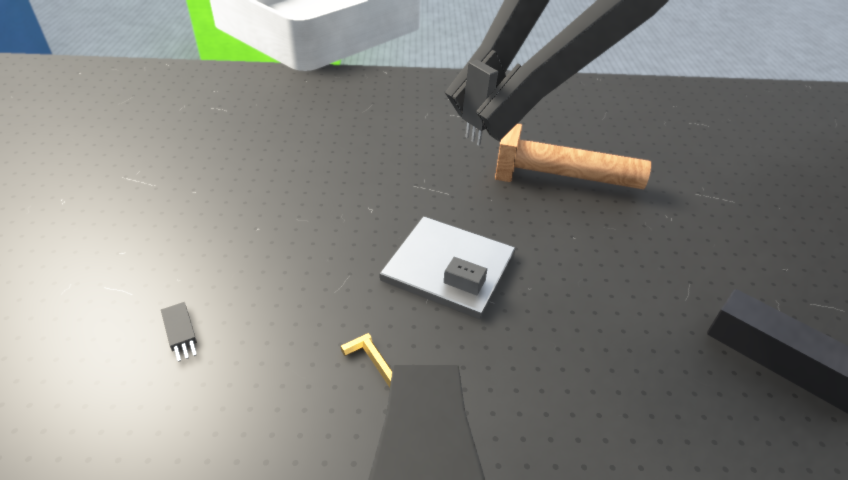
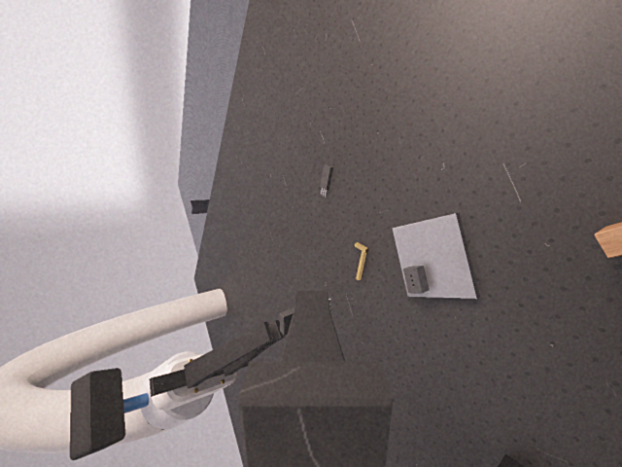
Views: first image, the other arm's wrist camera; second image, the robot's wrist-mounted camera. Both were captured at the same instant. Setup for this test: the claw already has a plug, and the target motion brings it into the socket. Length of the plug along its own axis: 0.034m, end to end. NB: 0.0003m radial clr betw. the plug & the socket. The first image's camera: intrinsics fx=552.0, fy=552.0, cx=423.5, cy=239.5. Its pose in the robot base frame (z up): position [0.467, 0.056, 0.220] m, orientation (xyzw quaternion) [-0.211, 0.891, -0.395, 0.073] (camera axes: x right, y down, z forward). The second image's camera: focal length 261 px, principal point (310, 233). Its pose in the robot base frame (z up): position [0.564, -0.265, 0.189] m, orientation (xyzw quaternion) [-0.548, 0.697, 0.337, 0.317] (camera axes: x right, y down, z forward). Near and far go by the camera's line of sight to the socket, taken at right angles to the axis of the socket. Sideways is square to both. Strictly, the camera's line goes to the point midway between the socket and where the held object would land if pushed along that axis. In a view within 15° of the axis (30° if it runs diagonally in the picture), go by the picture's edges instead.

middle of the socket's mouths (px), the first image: (466, 269)
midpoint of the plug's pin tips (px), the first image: (472, 140)
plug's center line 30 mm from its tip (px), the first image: (482, 75)
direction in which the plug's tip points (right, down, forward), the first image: [-0.06, 0.71, 0.70]
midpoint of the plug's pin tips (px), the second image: (330, 304)
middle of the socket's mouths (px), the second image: (412, 280)
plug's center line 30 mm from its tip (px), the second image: (287, 322)
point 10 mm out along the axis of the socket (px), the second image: (404, 283)
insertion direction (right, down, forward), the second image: [0.81, -0.12, 0.57]
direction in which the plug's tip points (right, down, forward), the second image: [0.82, -0.16, 0.55]
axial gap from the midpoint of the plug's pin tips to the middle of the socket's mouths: 78 mm
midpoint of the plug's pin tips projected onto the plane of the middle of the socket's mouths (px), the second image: (408, 276)
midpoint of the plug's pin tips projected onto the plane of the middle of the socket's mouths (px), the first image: (458, 270)
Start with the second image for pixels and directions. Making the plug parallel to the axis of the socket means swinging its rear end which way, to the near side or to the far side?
near side
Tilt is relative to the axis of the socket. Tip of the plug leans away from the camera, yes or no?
No
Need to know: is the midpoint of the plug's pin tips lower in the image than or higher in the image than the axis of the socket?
higher
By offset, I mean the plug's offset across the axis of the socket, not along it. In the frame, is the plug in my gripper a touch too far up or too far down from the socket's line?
up
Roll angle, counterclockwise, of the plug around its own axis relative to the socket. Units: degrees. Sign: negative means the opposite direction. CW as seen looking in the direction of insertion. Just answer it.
-23
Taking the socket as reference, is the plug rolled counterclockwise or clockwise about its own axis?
clockwise
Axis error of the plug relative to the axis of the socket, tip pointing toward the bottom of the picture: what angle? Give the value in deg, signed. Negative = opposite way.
-1
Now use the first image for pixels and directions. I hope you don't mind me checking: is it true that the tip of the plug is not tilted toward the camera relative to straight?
Yes
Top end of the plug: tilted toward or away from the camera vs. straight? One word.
toward
